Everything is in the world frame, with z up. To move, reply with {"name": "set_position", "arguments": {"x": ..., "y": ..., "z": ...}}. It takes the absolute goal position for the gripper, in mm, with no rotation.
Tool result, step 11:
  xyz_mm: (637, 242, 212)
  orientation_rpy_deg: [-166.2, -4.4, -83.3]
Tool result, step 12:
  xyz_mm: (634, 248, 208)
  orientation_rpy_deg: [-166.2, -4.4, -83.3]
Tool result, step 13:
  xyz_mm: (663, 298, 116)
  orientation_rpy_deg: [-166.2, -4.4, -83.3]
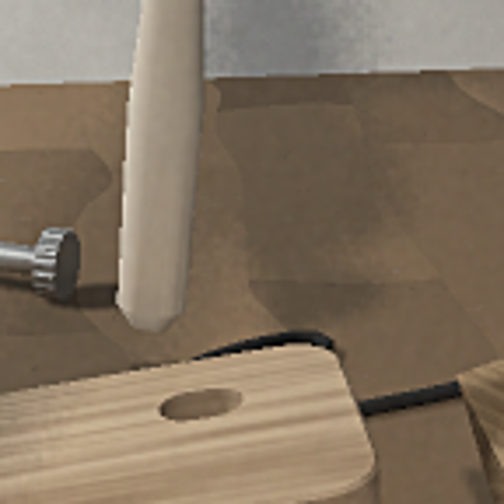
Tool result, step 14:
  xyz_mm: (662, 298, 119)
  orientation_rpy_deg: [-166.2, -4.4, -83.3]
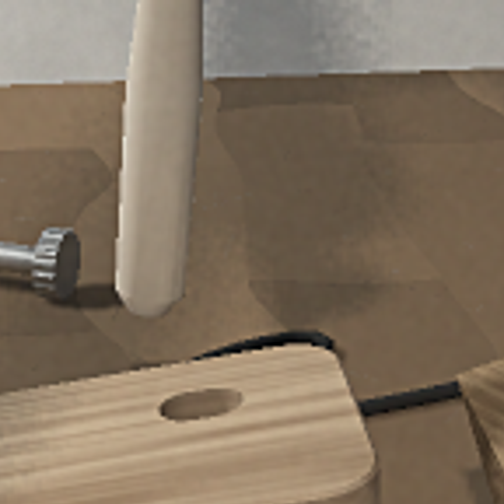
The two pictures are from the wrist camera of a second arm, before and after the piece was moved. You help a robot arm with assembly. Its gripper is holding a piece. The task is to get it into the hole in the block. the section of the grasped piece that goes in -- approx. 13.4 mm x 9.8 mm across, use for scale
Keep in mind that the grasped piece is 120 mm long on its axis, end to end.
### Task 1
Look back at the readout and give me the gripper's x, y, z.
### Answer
(662, 298, 119)
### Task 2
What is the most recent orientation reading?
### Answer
[-166.2, -4.4, -83.3]
